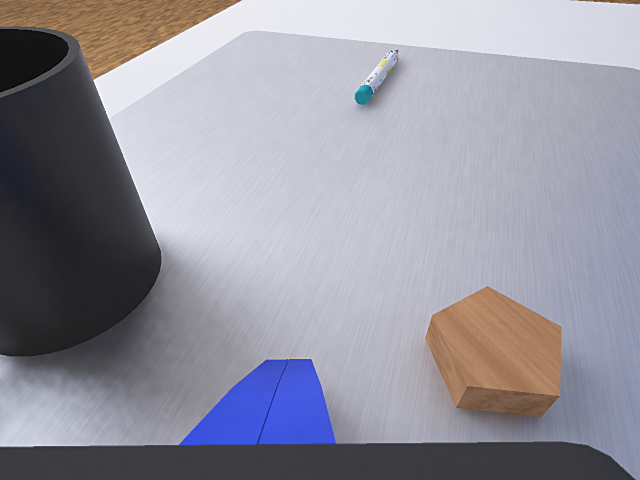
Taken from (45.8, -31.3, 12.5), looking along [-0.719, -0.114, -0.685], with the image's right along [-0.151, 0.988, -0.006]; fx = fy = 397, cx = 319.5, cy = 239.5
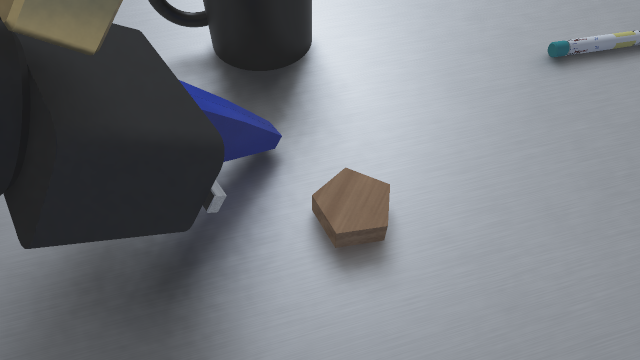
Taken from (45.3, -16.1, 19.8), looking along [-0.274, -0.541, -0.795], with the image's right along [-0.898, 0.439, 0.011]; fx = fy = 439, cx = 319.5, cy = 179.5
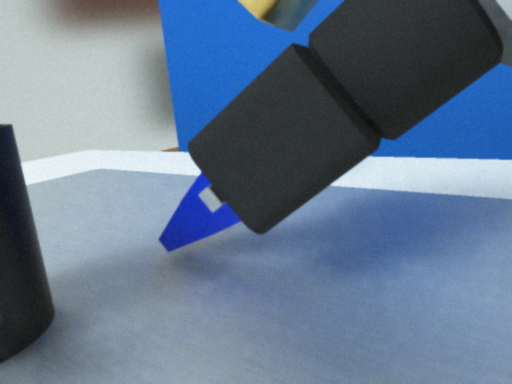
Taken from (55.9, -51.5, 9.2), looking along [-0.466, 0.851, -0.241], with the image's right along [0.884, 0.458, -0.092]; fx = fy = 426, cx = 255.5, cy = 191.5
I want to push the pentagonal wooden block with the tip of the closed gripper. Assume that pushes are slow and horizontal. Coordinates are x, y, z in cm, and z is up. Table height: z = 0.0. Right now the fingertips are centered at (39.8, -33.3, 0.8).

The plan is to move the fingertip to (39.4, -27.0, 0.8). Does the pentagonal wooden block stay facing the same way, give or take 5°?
No.

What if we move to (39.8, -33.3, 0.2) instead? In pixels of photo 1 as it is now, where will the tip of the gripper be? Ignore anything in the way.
(289, 382)

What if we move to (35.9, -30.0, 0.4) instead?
(394, 296)

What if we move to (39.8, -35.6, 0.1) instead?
(223, 372)

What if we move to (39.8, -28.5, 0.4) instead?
(441, 398)
